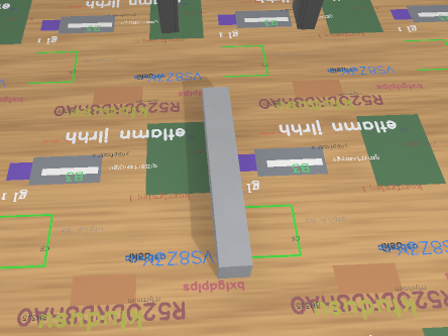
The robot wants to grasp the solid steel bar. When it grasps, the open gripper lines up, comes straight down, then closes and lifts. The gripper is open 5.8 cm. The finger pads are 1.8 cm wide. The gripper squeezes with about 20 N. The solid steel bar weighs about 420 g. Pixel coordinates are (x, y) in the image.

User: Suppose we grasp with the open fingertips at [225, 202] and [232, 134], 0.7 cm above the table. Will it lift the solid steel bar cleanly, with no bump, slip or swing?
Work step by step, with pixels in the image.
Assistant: Way in: a finger hits the solid steel bar at [240, 194].
Answer: No
